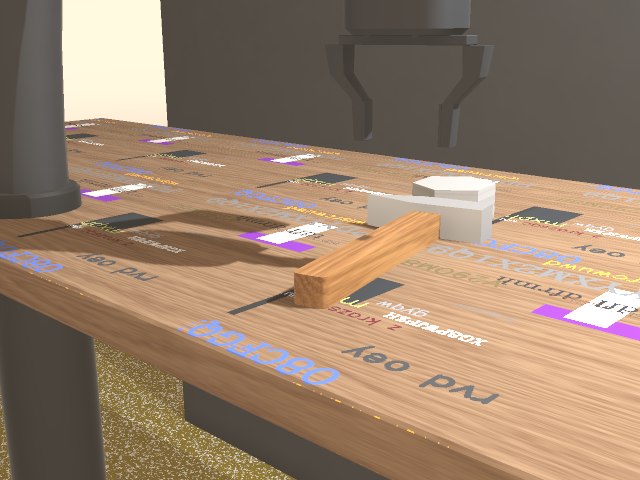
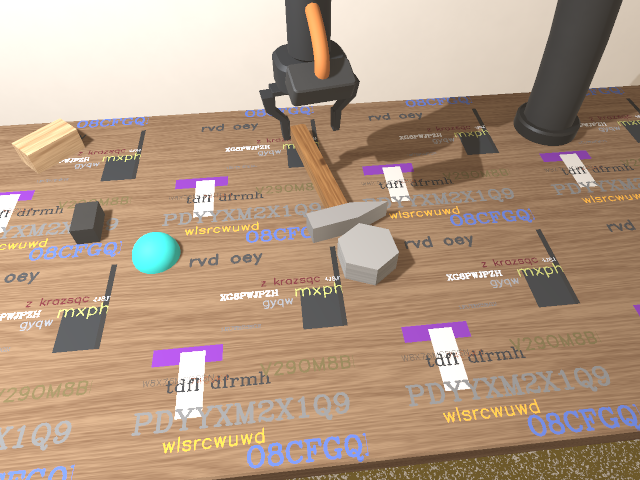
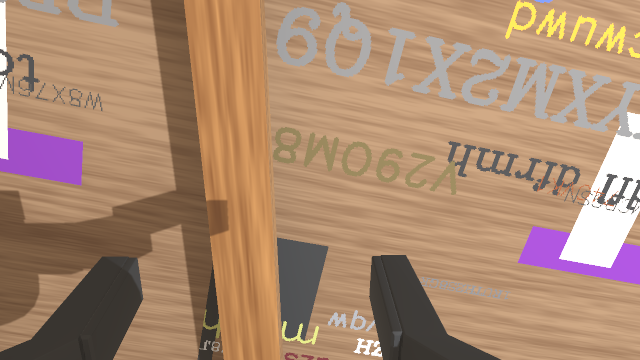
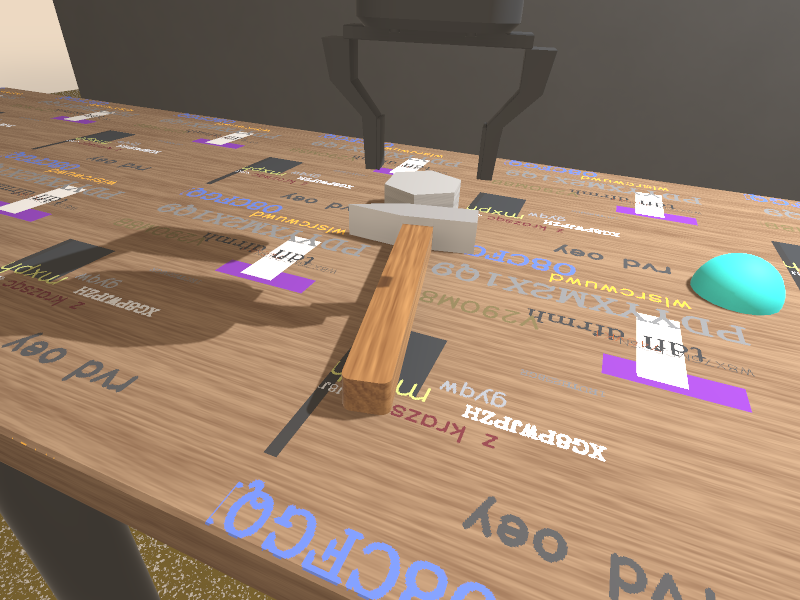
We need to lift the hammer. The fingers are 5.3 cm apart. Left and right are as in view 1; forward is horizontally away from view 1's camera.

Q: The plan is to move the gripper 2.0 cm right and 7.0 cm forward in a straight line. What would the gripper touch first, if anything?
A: Nothing
